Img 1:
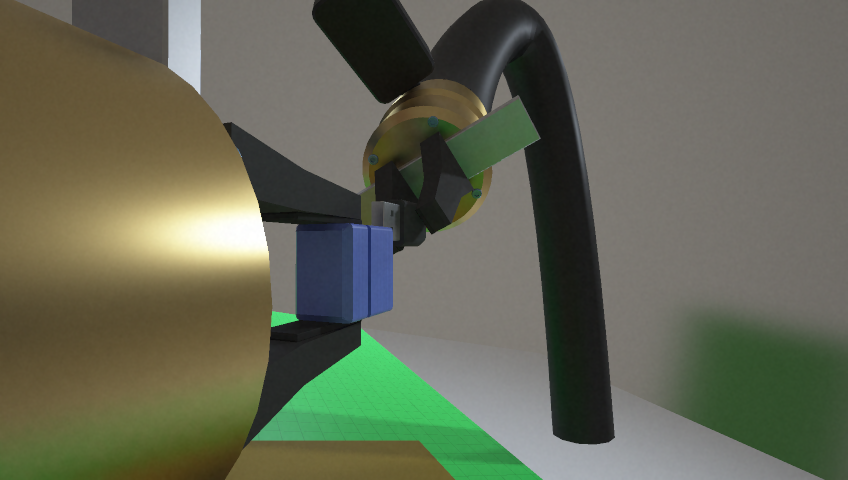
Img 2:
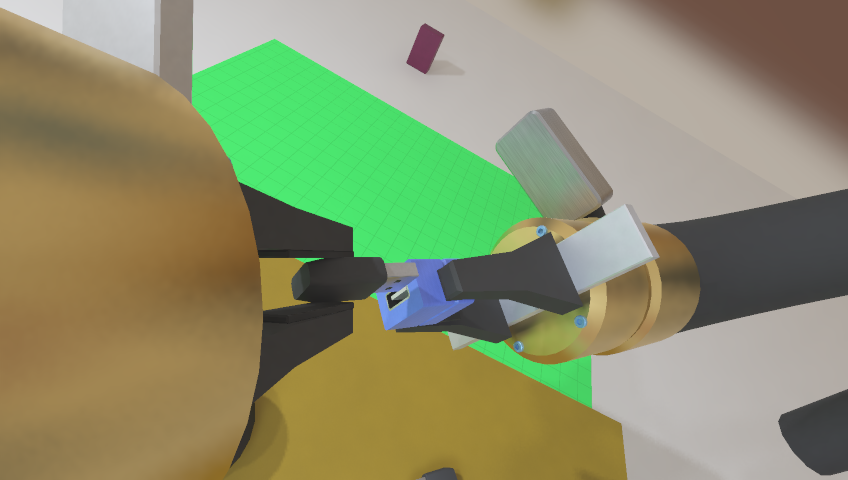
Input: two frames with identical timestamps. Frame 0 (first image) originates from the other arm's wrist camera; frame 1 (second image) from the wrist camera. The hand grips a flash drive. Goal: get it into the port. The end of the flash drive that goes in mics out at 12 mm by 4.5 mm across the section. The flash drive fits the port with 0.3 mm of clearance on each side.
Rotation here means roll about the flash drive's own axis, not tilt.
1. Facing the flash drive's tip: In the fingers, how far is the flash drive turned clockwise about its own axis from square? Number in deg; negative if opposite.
26.2
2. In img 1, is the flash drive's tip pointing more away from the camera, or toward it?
Toward
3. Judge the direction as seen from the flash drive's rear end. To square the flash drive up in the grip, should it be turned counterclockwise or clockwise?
Clockwise
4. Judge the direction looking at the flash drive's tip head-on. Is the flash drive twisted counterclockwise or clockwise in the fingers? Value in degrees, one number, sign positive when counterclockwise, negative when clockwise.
-26.2
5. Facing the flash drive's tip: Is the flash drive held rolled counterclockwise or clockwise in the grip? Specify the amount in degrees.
Clockwise, 26.2°
